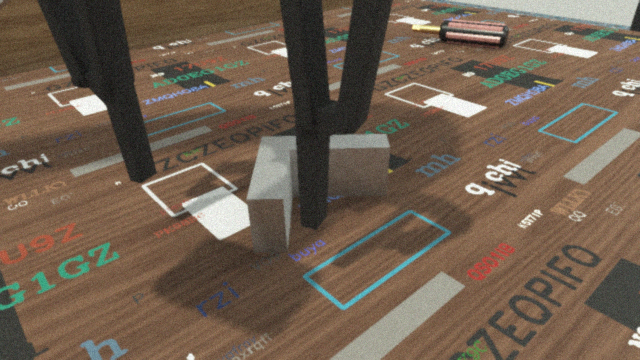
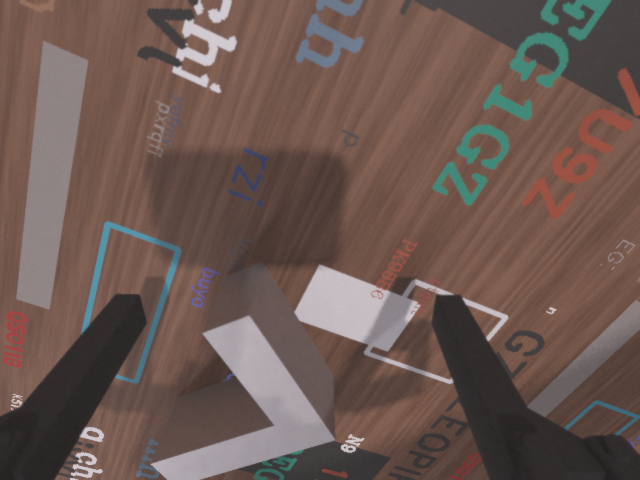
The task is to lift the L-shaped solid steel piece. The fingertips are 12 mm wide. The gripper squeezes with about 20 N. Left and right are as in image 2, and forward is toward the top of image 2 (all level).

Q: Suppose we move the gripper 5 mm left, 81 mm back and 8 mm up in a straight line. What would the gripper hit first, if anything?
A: Nothing
